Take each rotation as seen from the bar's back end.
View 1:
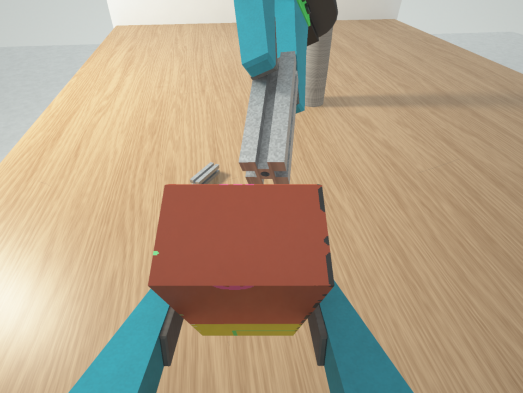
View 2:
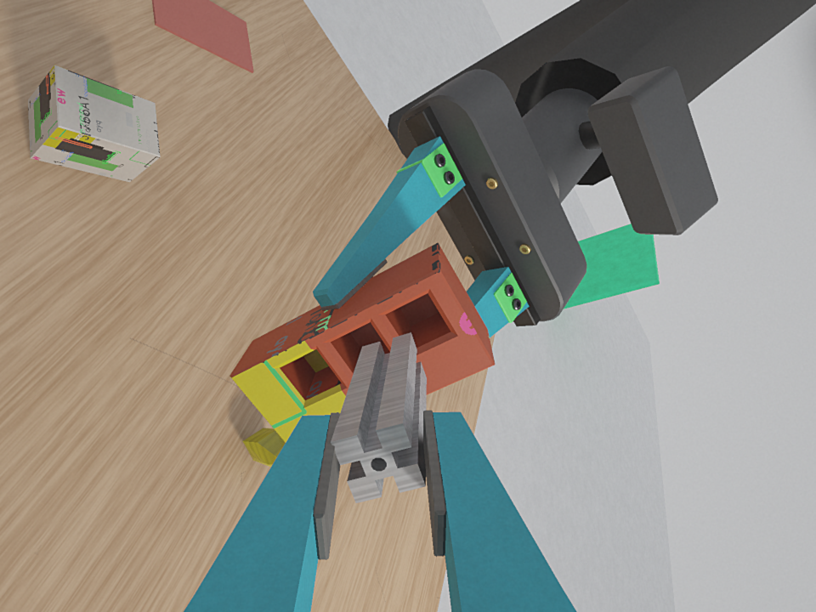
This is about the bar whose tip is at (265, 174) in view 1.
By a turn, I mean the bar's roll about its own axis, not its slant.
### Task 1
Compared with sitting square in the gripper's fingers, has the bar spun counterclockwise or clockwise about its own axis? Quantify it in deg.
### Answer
Counterclockwise, 17.3°
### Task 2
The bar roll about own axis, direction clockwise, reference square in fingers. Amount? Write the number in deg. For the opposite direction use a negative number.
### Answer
-17.3
